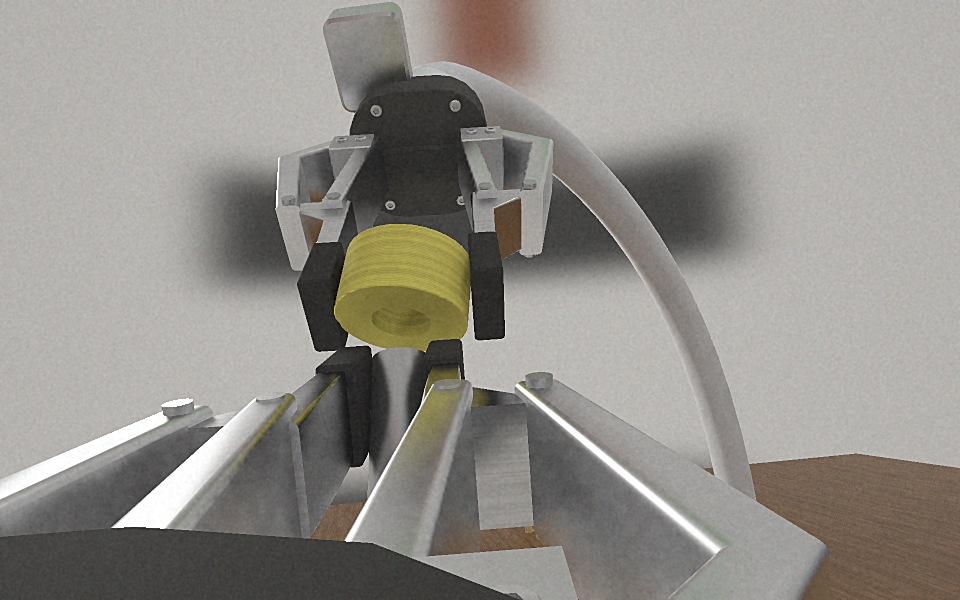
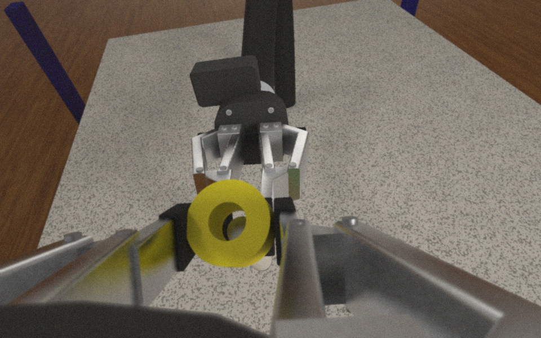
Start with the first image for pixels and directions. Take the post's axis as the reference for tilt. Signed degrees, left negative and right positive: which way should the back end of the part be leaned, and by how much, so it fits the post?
-7°
